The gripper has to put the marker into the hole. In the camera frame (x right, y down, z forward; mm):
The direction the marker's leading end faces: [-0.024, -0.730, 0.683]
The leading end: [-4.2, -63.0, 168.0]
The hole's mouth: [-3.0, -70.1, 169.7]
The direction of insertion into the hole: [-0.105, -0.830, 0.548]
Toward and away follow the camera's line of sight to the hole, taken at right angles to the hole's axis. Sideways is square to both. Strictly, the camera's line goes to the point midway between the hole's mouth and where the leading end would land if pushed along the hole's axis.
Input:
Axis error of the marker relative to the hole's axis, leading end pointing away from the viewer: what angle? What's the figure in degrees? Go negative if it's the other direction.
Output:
10

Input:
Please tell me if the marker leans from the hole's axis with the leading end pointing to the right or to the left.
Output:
Right

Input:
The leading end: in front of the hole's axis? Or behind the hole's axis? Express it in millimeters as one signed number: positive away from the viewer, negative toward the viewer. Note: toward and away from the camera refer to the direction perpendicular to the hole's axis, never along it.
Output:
2.3

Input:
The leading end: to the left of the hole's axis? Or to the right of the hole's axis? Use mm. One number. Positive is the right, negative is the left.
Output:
-2.2
